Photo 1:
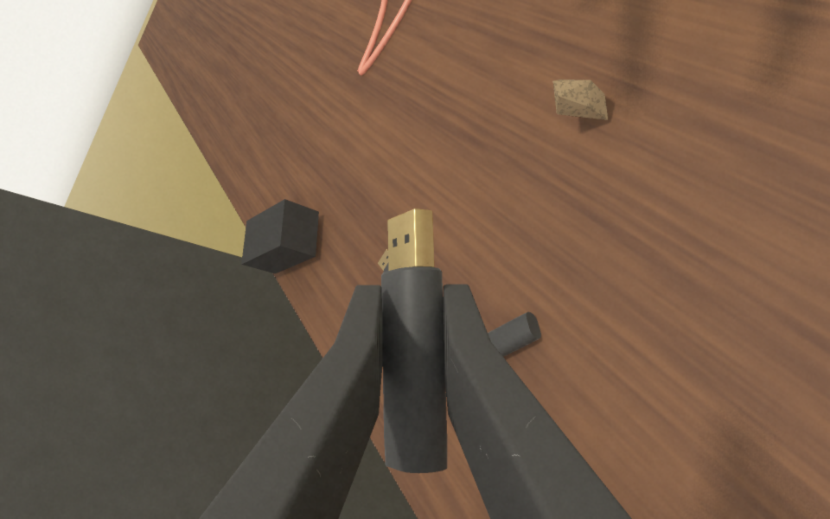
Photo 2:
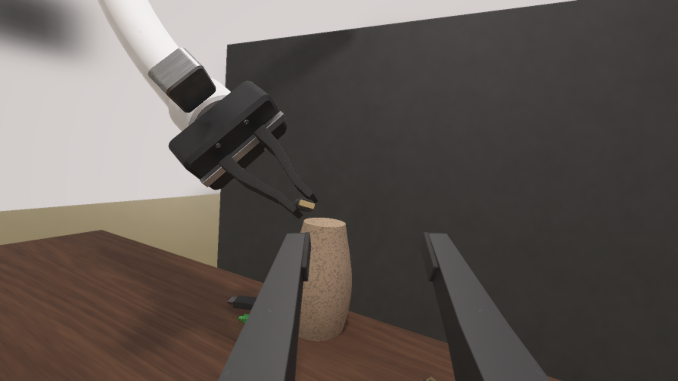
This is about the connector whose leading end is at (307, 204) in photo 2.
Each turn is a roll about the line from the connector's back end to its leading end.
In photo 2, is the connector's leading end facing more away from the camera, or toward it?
toward
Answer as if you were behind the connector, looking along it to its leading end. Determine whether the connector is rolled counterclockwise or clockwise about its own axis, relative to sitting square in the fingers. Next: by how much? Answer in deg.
clockwise, 30 degrees
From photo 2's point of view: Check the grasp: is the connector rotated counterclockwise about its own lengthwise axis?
yes
